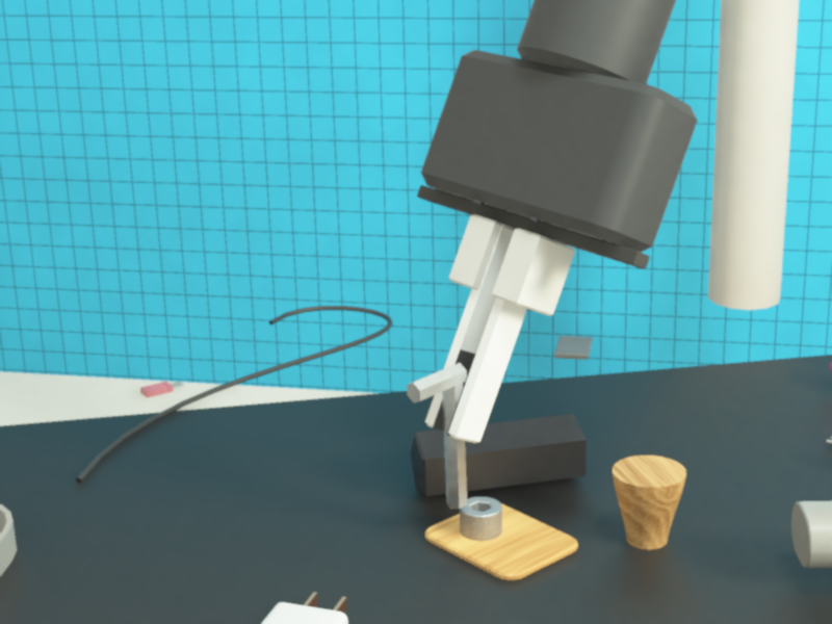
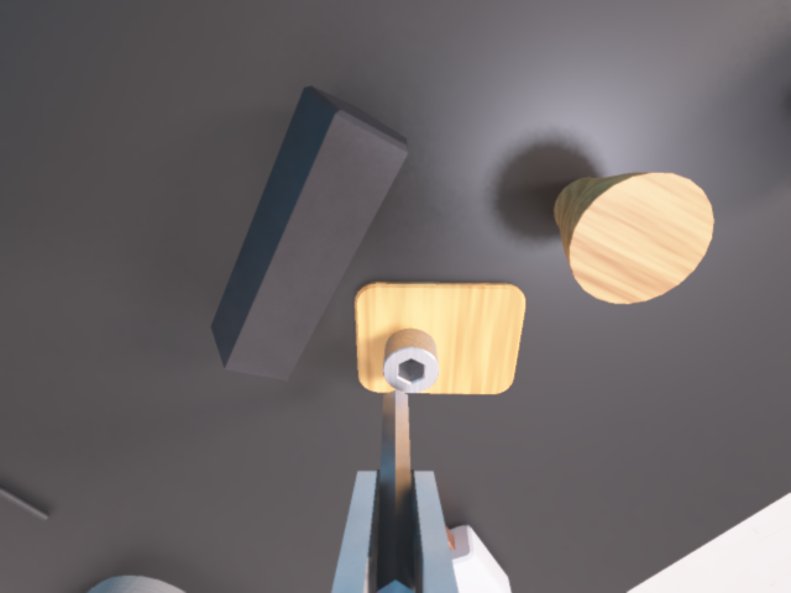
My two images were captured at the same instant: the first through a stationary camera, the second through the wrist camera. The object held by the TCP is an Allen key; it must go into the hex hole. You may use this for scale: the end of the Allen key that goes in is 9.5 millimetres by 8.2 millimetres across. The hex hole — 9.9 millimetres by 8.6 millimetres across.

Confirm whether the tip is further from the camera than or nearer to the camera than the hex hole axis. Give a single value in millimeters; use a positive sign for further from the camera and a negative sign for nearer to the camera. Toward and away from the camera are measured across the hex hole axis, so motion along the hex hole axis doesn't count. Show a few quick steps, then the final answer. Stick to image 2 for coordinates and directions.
Image 2: tip at (395, 398), hex hole at (410, 371)
Image 1: tip at (456, 504), hex hole at (480, 506)
Let g be the gap along the axis, d the offset away from image 2's camera, and s the offset to the right in image 2
s ≈ -5.1 mm
In image 2 it looks 9.1 mm out along the axis: 0.6 g + 0.8 d + 0.02 s = 9.1
In image 1 it looks 0.8 mm out along the axis: 0.89 g - 0.31 d - 0.33 s = 0.8
Solving: g = 2.4 mm, d = 9.7 mm
Answer: 9.7

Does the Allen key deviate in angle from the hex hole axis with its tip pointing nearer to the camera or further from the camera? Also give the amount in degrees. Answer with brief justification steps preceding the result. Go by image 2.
If it were straight, the Allen key would be seen about 41° from end-on
It's seen about 44° from end-on
Its tail end leans 44 - 41 = 3° further from the camera, so its tip points nearer to the camera
Answer: Nearer, 3 degrees

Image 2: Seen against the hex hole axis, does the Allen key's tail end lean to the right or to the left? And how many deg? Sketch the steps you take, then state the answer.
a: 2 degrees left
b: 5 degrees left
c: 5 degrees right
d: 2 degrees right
Tip at (395, 398)
50 mm back along its center line: (395, 552)
If it were straight, that would be at (389, 545)
The difference has a component of 6.1 px to the right
At about 4.33 px/mm, that's 6.1 / 4.33 = 1.4 mm
Its tail end leans asin(1.4 / 50) = 2° that way, so its tip points to the left
Answer: d

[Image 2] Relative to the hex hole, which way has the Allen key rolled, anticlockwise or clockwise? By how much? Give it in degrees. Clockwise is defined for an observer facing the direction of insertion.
0 degrees
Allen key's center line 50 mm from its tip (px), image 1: (453, 403)
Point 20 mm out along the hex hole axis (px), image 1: (480, 465)
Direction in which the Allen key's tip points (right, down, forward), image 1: [0.04, 0.92, 0.39]
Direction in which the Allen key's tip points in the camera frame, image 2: [0.00, -0.49, 0.87]
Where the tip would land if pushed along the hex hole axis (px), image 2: (395, 394)
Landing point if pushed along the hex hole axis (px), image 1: (457, 509)
